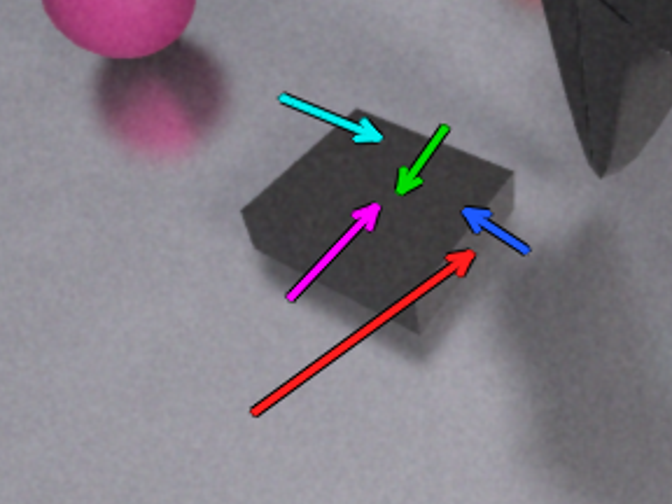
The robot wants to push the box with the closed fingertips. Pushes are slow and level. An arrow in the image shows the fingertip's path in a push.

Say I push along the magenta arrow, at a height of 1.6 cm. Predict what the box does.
It slides along with almost no turn.
